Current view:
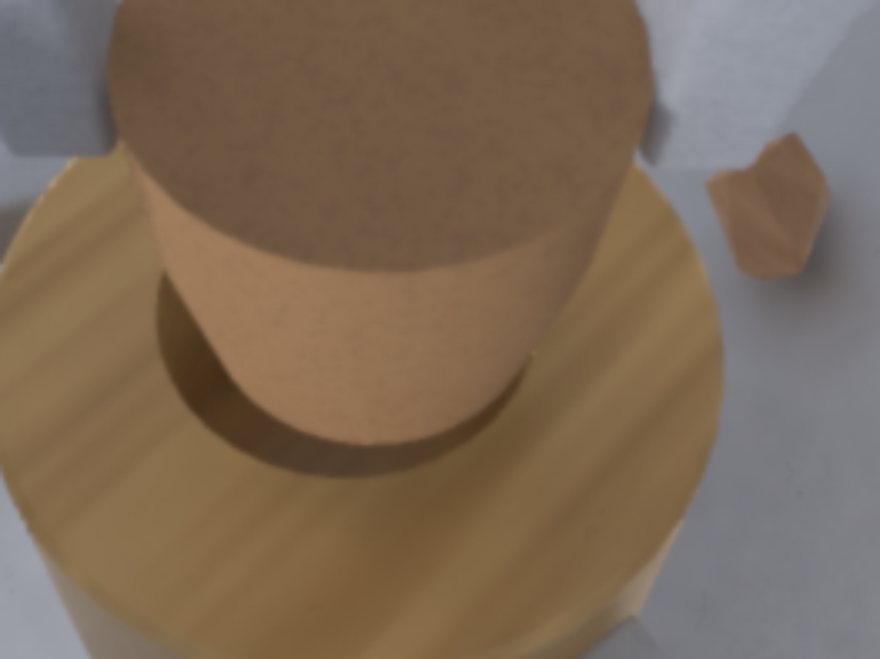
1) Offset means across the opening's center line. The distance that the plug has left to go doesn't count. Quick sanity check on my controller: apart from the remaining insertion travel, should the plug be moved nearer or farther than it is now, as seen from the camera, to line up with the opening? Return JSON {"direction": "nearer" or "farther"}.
{"direction": "farther"}
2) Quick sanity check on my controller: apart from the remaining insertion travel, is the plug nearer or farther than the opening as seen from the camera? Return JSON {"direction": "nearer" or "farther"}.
{"direction": "nearer"}
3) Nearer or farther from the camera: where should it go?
farther
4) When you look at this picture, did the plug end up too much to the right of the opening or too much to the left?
right
